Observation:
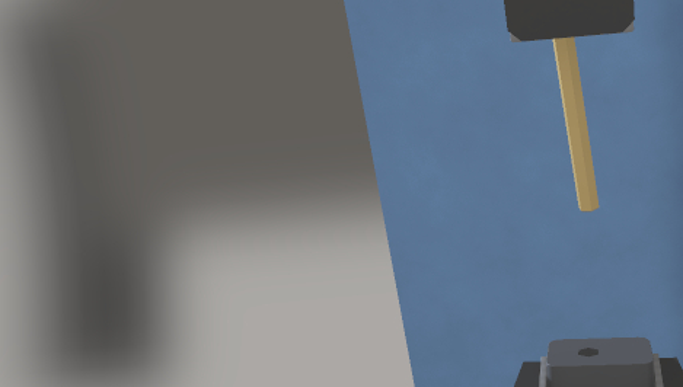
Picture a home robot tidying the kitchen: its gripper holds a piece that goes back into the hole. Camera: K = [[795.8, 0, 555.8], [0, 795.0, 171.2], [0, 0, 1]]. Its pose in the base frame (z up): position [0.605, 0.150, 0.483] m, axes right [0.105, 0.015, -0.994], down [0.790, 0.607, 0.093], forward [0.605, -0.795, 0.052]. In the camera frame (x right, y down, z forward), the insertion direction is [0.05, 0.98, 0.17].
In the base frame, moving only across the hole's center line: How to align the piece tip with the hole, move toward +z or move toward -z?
+z
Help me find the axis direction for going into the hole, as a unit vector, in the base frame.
[0.88, 0.46, 0.05]
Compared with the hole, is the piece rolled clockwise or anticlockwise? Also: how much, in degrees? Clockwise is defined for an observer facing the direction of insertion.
Can't tell exactly from this view: probably between 1° anticlockwise and 34° anticlockwise. I'd look again from closer, or from another side.
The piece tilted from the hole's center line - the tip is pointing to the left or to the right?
right
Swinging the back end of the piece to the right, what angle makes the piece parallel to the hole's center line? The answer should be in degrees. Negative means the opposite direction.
6
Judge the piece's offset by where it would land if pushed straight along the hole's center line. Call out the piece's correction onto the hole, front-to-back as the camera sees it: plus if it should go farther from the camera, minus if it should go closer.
+1.0 mm
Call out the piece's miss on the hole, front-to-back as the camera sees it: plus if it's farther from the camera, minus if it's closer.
-1.0 mm
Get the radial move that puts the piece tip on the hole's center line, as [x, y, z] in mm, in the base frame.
[0.4, -0.9, 1.1]
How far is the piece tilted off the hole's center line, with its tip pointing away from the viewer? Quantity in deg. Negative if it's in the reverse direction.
10
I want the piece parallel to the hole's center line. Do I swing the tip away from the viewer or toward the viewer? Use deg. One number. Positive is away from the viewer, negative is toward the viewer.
-10
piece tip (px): [589, 208]
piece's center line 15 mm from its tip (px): [575, 121]
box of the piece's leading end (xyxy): [579, 204, 598, 212]
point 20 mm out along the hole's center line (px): [583, 238]
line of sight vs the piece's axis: 68°
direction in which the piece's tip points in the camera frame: [0.15, 0.93, 0.33]
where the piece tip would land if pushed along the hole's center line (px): [595, 354]
